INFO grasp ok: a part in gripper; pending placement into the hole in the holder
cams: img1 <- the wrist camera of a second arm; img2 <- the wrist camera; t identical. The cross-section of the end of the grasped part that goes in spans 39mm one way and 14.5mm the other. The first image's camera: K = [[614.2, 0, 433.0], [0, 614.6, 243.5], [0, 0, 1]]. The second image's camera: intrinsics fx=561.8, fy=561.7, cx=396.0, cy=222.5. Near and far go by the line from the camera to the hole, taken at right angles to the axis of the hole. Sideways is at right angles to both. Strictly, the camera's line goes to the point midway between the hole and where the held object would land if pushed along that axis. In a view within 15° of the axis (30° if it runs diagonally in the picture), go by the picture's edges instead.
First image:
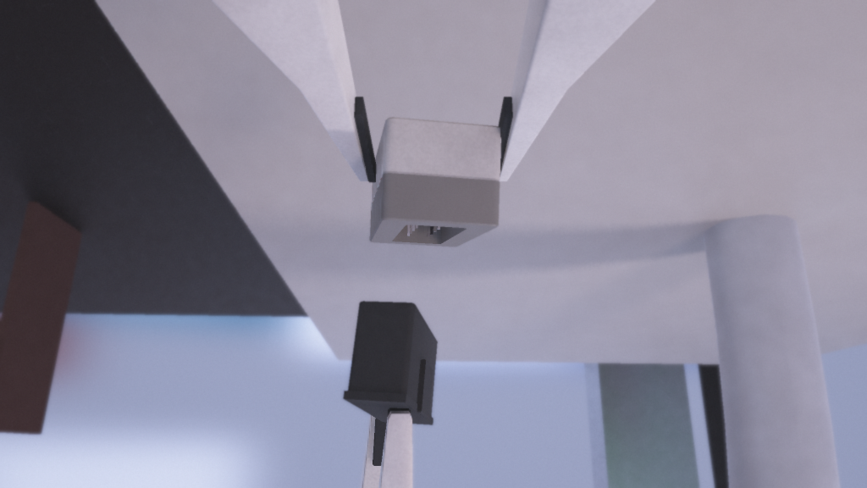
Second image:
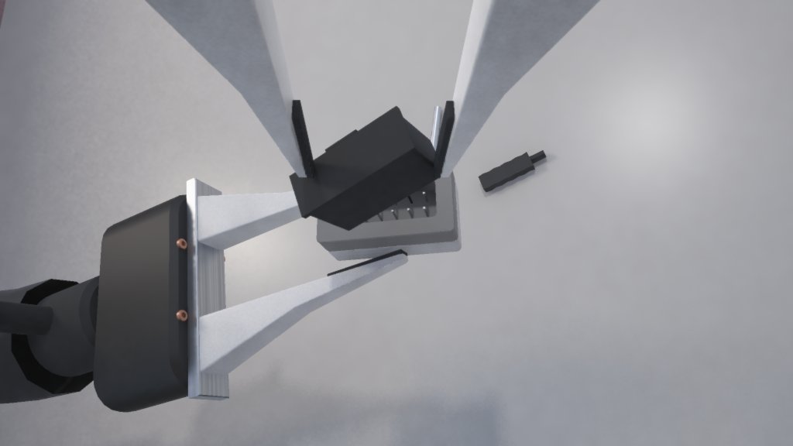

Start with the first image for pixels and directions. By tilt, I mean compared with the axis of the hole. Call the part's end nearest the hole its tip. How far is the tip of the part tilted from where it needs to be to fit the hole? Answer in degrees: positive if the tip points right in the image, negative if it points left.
+3°
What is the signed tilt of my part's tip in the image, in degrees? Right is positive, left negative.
3°
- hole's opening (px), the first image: (425, 235)
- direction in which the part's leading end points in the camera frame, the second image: [0.46, 0.22, 0.86]
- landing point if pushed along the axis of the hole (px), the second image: (401, 212)
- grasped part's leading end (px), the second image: (387, 185)
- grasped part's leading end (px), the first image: (402, 323)
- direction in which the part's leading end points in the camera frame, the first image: [0.08, -0.92, 0.39]
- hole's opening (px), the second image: (383, 202)
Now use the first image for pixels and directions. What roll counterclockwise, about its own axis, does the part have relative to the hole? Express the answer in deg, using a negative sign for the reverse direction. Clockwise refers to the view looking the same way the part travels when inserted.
+19
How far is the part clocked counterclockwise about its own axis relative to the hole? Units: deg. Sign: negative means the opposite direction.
+19
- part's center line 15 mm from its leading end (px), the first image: (396, 377)
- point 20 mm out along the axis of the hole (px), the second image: (370, 180)
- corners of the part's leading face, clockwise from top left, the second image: (335, 196), (429, 137), (446, 174), (347, 232)
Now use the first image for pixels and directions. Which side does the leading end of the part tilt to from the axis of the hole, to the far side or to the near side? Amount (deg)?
17° to the far side
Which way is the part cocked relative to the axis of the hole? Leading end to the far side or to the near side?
far side
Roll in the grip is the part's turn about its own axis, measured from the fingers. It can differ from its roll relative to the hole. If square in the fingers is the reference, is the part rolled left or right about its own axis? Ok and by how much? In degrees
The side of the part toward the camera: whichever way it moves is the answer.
21° left
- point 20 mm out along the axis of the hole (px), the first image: (422, 309)
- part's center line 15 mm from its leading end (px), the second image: (364, 172)
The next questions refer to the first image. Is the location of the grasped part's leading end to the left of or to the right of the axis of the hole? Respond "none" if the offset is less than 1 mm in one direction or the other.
left
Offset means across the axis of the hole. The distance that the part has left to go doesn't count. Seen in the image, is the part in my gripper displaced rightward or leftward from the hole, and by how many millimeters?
Leftward, 5.4 mm
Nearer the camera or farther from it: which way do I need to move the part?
Nearer the camera.
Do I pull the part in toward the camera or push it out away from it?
Pull it in toward the camera, 6.3 mm.
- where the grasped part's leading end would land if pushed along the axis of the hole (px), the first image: (405, 237)
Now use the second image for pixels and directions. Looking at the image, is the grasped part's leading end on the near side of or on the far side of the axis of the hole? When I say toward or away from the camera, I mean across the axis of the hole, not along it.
near side
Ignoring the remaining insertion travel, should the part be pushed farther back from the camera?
Yes.
